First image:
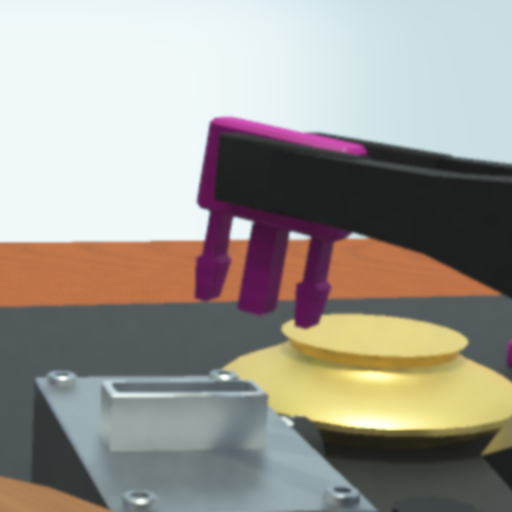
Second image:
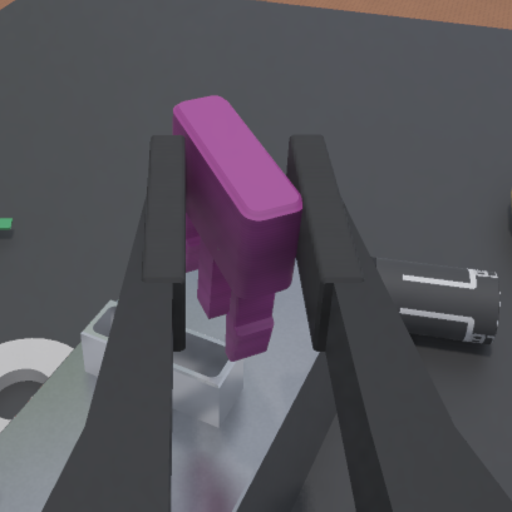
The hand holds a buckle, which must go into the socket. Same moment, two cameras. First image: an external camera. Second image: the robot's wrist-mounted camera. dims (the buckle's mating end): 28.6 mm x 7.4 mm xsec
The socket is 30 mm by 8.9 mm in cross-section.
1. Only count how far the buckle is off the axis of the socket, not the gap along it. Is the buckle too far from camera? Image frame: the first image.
Yes

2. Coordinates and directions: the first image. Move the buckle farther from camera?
No

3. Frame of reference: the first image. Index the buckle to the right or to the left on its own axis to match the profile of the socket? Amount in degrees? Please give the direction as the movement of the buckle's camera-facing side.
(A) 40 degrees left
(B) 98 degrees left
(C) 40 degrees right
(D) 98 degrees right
C

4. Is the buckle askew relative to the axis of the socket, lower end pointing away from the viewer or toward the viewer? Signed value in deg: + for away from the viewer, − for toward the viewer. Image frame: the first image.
2

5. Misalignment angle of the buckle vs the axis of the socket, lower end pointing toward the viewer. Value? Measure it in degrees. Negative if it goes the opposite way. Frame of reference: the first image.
-2

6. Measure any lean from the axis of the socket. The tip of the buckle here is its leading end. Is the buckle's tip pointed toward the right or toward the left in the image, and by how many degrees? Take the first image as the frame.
Toward the left, 6°

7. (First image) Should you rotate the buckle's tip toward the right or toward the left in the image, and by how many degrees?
Toward the right, 6°

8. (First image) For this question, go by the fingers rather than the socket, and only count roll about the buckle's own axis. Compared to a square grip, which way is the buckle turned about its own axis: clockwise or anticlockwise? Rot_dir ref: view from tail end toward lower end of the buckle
anticlockwise

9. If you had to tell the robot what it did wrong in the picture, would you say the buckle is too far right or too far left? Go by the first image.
I'd say it's too far right.

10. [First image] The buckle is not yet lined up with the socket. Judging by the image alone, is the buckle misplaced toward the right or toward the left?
Toward the right

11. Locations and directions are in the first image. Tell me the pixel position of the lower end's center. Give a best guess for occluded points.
(256, 311)

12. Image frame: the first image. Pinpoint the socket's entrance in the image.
(184, 386)

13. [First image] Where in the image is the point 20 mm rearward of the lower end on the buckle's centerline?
(272, 217)

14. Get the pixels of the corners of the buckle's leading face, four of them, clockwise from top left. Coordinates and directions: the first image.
(193, 298), (208, 293), (319, 324), (305, 329)

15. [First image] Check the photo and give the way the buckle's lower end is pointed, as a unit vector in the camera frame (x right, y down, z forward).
[-0.16, 0.96, 0.21]

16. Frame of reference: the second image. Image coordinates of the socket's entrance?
(160, 339)

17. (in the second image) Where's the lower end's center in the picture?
(220, 305)

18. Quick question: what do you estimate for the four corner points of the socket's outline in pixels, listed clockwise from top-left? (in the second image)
(112, 304), (234, 350), (215, 379), (89, 330)

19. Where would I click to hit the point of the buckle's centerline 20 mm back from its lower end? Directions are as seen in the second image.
(227, 228)

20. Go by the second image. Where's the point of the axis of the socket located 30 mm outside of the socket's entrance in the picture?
(154, 225)

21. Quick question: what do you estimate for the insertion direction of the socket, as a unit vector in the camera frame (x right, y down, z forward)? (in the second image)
[0.03, 0.86, 0.51]

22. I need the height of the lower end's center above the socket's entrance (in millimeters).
16

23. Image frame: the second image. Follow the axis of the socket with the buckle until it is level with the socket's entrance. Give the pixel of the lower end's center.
(220, 365)

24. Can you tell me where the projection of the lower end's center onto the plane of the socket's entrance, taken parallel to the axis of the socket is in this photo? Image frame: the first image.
(251, 387)

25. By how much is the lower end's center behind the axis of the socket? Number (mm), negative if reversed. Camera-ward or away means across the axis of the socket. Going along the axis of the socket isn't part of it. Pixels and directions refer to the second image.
-7

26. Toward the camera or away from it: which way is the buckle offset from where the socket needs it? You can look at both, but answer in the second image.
Toward
